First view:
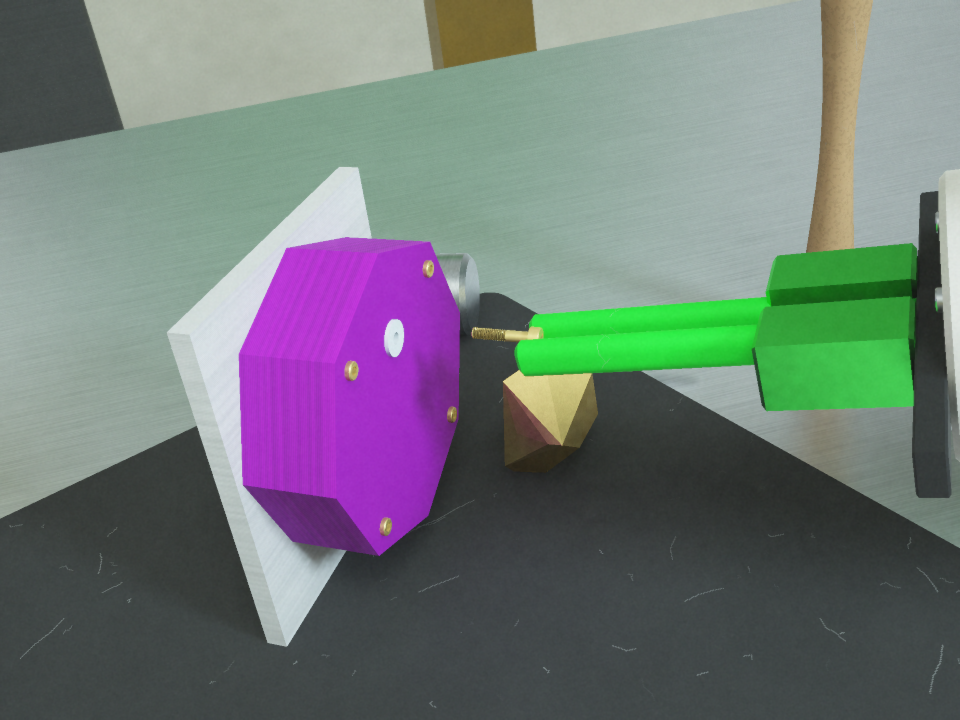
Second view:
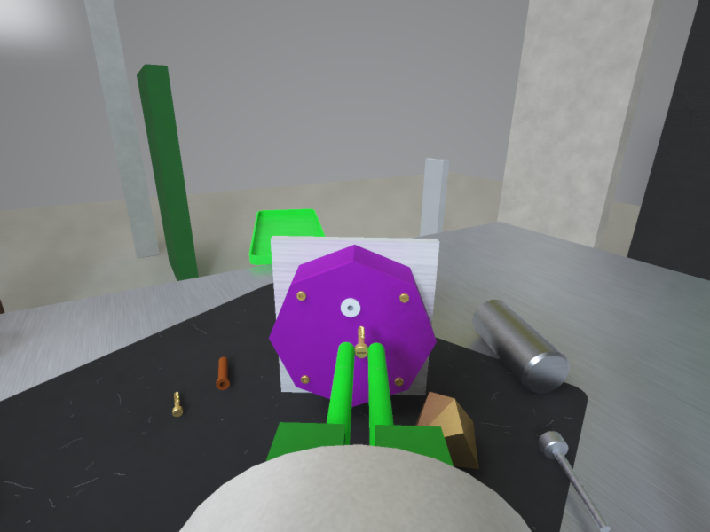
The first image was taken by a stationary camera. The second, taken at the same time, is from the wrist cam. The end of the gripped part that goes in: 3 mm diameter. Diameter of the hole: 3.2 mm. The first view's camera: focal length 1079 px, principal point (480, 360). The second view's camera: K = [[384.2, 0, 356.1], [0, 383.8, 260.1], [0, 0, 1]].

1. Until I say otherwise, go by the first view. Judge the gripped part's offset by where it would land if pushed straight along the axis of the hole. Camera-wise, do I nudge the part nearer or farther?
nearer

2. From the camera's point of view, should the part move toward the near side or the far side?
Toward the near side.

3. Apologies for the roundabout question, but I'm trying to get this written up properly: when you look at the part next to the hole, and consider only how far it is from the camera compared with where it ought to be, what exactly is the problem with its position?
It's too far from the camera

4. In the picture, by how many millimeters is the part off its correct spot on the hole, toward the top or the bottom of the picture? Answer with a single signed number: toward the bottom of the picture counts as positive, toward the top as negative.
-3.1 mm
